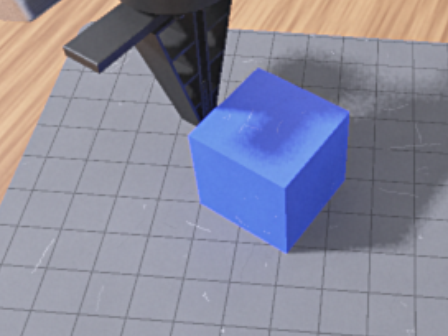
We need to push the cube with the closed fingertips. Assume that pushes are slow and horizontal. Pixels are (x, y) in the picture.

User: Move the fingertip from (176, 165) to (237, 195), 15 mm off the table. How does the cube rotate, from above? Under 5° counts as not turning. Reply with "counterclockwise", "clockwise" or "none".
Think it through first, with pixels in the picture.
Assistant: In the picture, it goes mostly right.
The center of mass is at (272, 159). Projected to the push's height, it's at (273, 174).
The push's line passes below the center of mass.
Pushing right, below the center of mass, turns it counterclockwise.
Answer: counterclockwise
